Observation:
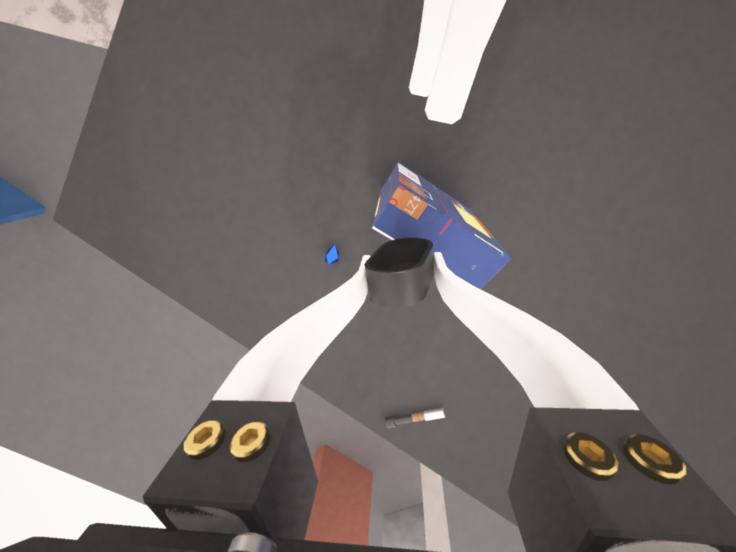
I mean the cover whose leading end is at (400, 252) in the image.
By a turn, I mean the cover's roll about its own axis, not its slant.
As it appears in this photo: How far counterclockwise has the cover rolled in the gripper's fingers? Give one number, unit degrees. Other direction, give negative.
-16
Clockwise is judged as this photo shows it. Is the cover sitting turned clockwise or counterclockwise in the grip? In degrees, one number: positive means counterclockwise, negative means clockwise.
-16
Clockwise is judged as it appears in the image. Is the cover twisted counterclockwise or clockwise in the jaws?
Clockwise
